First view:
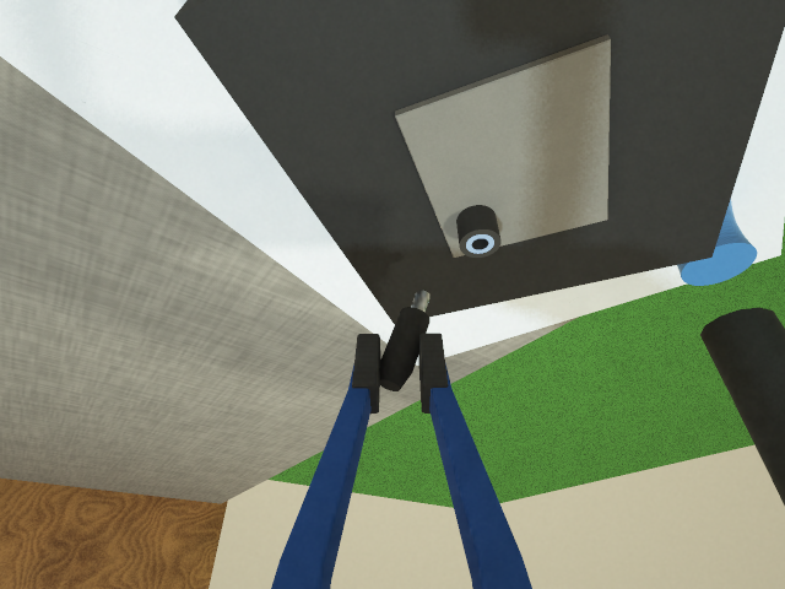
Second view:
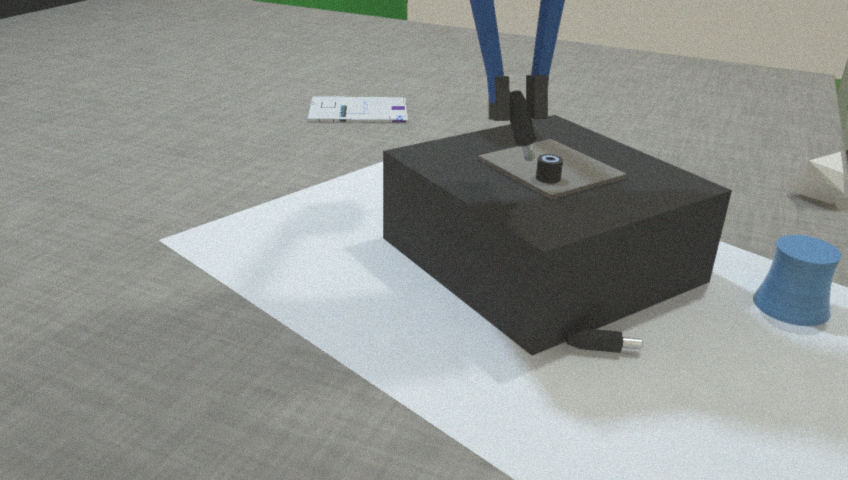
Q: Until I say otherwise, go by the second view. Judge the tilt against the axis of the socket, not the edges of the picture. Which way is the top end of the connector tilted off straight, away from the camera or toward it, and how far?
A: Toward the camera, 7.9 degrees

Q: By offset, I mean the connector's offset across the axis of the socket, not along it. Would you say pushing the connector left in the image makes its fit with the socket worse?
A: Yes

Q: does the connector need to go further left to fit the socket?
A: no

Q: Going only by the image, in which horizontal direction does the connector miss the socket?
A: Leftward

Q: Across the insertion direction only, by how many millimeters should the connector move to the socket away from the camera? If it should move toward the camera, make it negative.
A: +23.5 mm

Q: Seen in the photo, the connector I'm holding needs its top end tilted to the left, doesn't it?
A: No

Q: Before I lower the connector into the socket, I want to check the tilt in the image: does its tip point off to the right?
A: Yes

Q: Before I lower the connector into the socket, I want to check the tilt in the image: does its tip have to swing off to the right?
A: No
